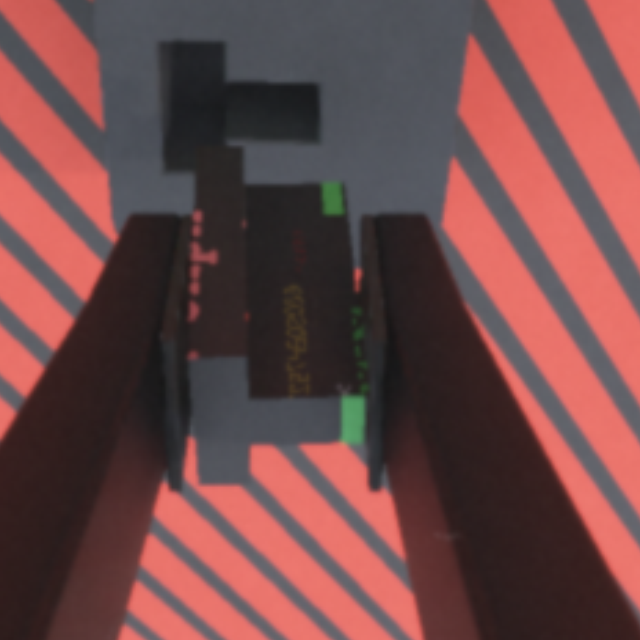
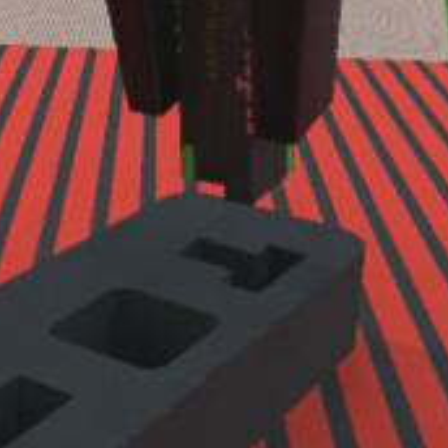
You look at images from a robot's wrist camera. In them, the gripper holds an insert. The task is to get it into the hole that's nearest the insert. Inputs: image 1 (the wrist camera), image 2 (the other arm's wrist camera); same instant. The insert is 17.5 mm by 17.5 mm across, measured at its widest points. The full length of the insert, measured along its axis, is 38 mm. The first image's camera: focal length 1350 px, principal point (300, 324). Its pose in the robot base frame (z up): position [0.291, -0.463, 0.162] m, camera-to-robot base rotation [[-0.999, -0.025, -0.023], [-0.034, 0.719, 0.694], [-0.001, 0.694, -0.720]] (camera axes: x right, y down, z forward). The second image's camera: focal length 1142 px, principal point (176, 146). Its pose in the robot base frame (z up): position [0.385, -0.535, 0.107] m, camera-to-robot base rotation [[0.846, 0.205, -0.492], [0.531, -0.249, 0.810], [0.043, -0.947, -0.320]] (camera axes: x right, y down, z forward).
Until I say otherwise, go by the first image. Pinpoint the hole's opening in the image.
(240, 112)

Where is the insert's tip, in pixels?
(272, 206)

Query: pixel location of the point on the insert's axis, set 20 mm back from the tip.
(276, 309)

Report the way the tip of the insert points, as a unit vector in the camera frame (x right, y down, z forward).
[-0.04, -0.63, 0.77]

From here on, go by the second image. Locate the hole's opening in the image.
(235, 258)

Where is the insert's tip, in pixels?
(230, 179)

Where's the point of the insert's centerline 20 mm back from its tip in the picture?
(229, 75)

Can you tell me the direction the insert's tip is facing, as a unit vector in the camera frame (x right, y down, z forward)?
[0.03, 0.93, 0.37]

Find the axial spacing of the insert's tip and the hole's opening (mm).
13.1

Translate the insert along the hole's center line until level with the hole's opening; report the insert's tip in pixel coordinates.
(226, 244)

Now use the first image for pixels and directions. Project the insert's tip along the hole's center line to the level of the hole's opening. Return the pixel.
(273, 141)

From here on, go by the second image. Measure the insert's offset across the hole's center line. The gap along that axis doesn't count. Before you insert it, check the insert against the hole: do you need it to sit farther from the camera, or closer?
Closer

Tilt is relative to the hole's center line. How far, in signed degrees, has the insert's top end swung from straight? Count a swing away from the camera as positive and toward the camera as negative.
-3°

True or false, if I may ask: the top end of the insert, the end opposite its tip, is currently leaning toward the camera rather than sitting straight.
True

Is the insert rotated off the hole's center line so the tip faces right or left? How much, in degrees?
4° right

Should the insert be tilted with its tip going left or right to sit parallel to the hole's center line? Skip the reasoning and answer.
Left

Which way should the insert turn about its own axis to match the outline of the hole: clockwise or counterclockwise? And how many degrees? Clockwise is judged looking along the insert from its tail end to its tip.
2° clockwise
